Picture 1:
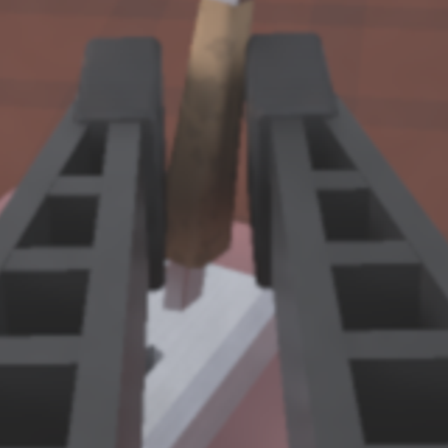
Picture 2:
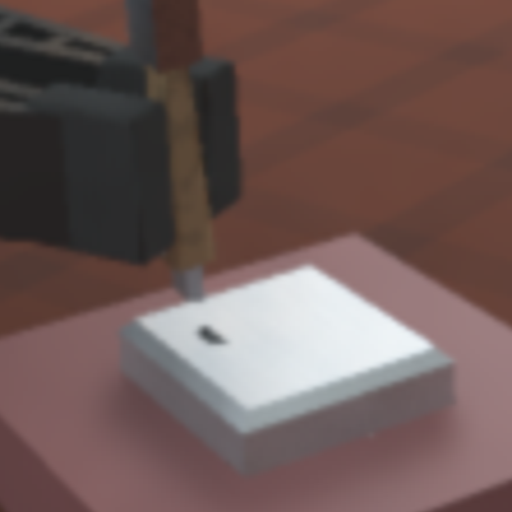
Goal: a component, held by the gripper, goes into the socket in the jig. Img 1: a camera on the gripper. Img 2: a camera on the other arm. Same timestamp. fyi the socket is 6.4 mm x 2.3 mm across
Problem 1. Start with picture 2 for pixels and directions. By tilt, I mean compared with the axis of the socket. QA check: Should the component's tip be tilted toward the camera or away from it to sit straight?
The tip should be tilted 10.2° toward the camera.

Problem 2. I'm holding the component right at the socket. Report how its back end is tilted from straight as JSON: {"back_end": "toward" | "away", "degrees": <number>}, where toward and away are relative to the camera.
{"back_end": "toward", "degrees": 10.2}

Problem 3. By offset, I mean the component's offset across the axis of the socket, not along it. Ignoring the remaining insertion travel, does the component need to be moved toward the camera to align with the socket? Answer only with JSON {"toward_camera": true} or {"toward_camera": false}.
{"toward_camera": false}

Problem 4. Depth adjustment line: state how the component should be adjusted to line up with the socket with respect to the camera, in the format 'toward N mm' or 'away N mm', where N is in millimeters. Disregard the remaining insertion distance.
away 3.6 mm

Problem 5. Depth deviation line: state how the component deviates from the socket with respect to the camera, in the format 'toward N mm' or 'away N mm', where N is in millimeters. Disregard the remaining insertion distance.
toward 3.6 mm

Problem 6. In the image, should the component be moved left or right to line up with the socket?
Right
